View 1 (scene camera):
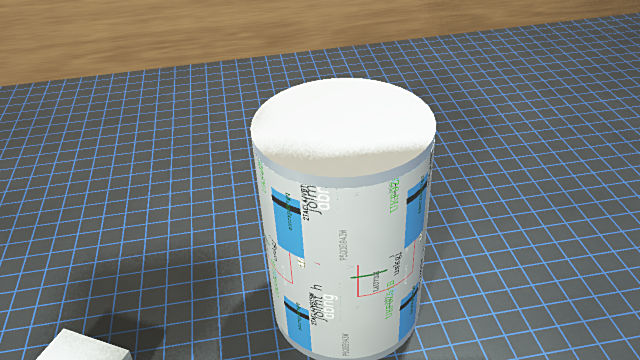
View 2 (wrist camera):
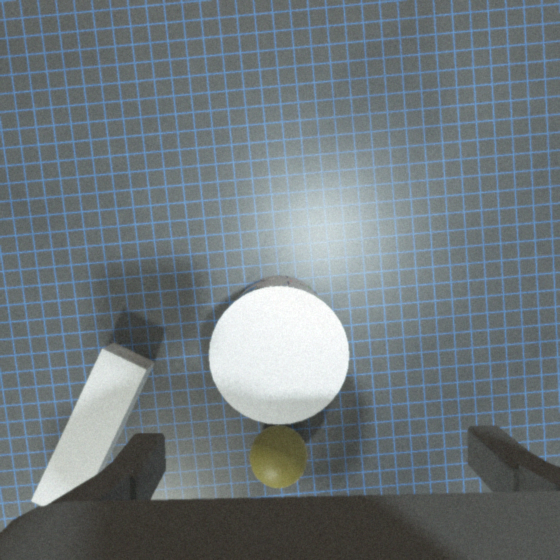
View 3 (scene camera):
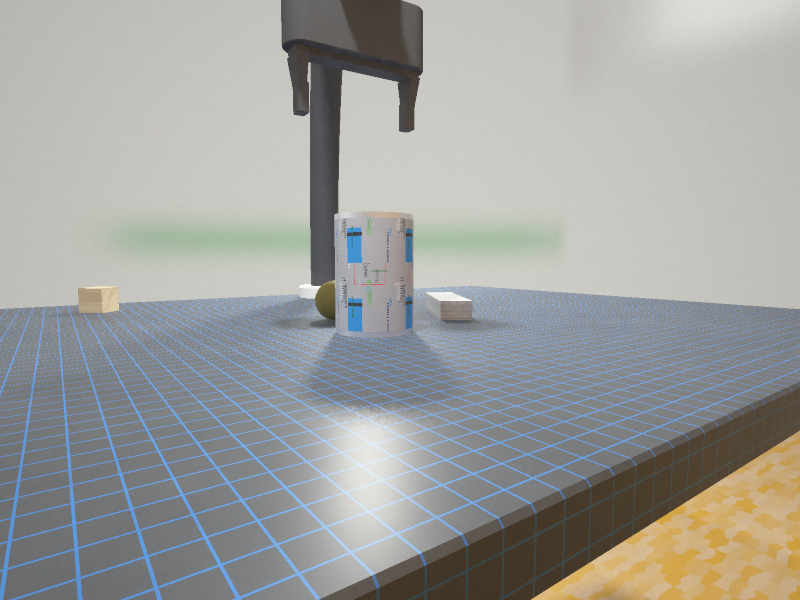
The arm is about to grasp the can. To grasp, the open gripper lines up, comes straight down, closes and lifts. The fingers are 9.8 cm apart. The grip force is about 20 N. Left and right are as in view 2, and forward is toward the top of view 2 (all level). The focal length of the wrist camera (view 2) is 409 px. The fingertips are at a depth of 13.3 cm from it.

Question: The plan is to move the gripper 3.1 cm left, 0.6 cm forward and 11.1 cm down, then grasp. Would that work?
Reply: No

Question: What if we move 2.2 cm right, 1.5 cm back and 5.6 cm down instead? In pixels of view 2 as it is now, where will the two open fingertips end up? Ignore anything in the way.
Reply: (247, 424) and (458, 419)

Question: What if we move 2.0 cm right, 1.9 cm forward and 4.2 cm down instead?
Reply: (240, 361) and (471, 356)
